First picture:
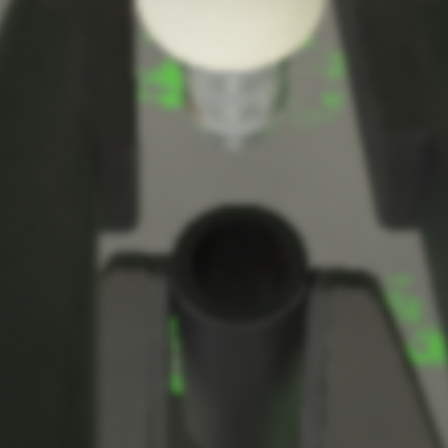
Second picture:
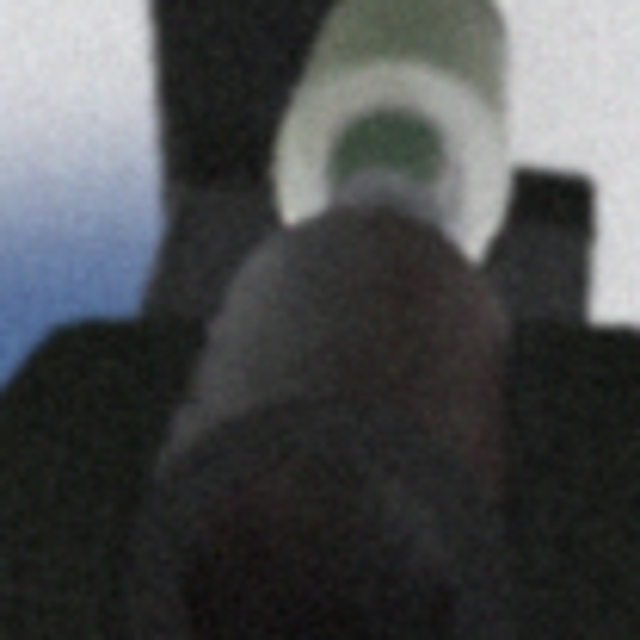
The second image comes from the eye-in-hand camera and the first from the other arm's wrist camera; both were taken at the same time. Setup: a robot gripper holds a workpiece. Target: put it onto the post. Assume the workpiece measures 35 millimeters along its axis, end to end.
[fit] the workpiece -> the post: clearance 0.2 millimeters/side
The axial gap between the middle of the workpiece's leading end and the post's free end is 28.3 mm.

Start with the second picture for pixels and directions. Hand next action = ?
It's lined up and straight, so guide it straight on.
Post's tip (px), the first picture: (235, 114)
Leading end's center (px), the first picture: (239, 263)
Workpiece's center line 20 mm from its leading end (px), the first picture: (242, 348)
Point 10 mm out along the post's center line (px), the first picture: (237, 171)
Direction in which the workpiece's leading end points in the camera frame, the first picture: [-0.05, -0.57, -0.82]
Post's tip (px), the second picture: (381, 231)
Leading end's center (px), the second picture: (362, 352)
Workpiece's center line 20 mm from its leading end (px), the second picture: (340, 470)
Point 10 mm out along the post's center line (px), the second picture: (375, 269)
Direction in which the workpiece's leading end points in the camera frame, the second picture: [-0.01, -0.15, 0.99]
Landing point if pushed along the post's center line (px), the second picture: (383, 231)
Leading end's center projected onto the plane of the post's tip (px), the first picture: (234, 114)
